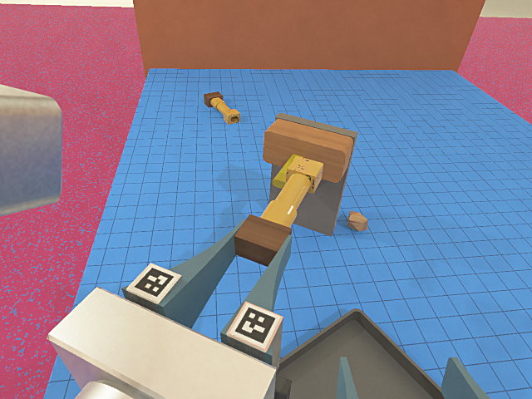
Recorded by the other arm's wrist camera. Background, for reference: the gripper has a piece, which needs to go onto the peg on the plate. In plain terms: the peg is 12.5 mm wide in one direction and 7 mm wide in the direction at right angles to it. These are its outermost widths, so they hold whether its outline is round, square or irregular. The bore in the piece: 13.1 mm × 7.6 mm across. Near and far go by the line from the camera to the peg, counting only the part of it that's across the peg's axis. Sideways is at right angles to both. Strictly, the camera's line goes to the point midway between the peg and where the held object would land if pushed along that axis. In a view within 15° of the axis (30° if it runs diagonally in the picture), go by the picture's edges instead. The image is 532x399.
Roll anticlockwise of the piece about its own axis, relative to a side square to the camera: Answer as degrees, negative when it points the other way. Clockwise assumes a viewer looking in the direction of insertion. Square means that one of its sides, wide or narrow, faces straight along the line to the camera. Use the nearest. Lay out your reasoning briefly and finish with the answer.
Across its leading end, its midline runs from (294, 164) to (322, 171)
Square to the camera, that would run from (296, 160) to (321, 175)
So it's rolled about 20° anticlockwise
So: 20
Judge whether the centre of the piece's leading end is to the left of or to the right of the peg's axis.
Right
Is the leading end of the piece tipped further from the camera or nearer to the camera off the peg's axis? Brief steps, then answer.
If it were straight, the piece would be seen about 37° from end-on
It's seen about 40° from end-on
Its tail end leans 40 - 37 = 3° further from the camera, so its leading end points nearer to the camera
So: Nearer
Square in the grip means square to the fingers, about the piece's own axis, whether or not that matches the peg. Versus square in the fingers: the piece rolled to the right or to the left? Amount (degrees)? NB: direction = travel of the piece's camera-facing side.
2 degrees right
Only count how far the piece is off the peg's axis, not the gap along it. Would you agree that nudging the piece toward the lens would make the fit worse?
Yes
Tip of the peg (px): (279, 184)
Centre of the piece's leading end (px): (308, 167)
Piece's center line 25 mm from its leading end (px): (295, 188)
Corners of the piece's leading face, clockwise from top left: (295, 155), (323, 163), (321, 180), (294, 172)
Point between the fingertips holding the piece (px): (267, 236)
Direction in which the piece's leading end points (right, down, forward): [0.42, -0.61, 0.68]
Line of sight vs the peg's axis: 41 degrees
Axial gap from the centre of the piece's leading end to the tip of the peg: 0.6 mm
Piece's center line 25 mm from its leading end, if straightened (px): (296, 186)
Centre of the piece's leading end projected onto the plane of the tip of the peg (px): (308, 167)
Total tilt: 3 degrees
